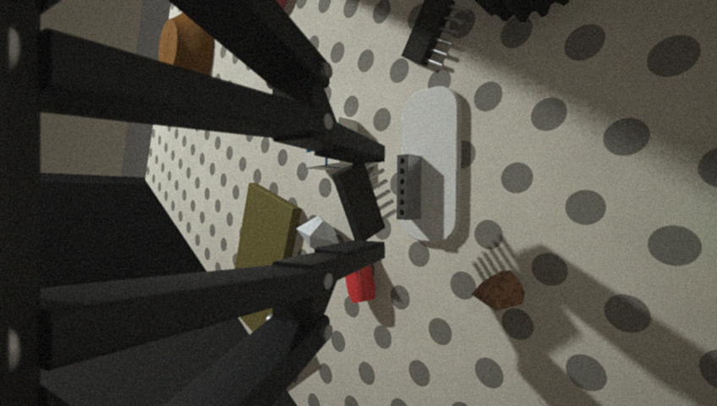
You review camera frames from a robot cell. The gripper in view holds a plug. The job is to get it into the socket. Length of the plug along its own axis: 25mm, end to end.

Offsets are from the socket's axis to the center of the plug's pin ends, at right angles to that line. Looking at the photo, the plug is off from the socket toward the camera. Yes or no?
Yes
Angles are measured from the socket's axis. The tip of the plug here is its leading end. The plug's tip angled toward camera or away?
toward
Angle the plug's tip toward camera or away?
away
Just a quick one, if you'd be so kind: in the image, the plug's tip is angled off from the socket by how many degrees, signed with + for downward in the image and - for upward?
-25°
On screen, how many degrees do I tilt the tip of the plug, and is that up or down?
25°, down
